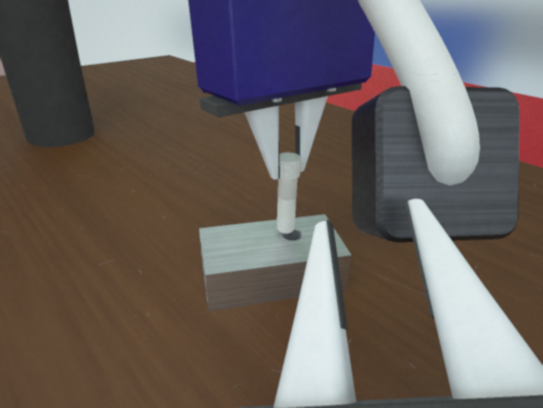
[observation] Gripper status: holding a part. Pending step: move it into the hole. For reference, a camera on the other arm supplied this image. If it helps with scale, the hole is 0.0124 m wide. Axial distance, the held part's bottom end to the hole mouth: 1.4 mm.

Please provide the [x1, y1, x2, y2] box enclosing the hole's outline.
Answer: [282, 228, 301, 240]
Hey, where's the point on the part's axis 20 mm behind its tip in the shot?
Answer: (286, 201)
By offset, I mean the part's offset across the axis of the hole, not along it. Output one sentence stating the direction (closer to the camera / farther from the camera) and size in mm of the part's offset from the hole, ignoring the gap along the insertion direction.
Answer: The part is 3.6 mm farther from the camera.
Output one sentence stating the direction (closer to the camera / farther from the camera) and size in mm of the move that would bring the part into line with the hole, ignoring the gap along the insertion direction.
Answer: Move it 3.6 mm closer to the camera.
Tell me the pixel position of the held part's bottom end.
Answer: (285, 228)
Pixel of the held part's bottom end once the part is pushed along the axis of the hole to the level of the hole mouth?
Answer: (285, 230)
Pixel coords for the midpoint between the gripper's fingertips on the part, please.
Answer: (287, 174)
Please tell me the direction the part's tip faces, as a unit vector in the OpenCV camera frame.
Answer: [-0.02, 0.86, 0.51]
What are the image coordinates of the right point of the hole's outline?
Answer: (301, 234)
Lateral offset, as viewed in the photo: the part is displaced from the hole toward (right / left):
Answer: Left
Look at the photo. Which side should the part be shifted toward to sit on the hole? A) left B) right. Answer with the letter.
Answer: B
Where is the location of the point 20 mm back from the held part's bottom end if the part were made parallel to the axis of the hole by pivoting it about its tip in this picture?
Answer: (286, 201)
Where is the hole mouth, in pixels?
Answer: (292, 234)
